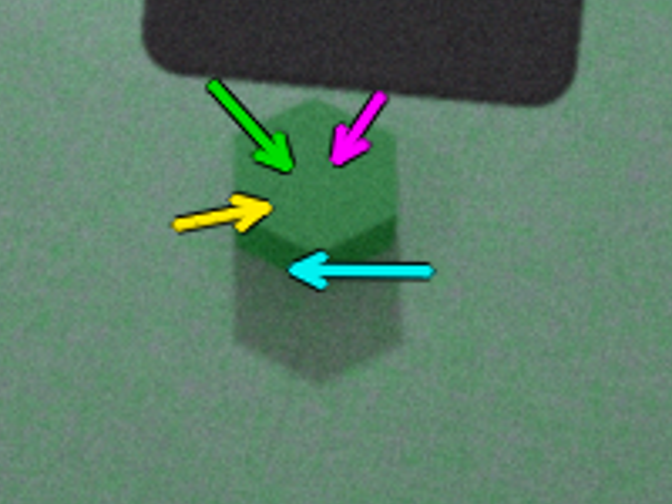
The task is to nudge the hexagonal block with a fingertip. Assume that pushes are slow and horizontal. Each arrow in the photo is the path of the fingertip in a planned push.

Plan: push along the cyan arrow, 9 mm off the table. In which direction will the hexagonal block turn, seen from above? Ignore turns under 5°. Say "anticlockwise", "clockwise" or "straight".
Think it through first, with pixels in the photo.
The push goes from (428, 271) to (295, 269).
In the photo, it goes mostly left.
The center of mass is at (314, 190).
The push's line passes below the center of mass.
Pushing left, below the center of mass, turns it clockwise.
Answer: clockwise
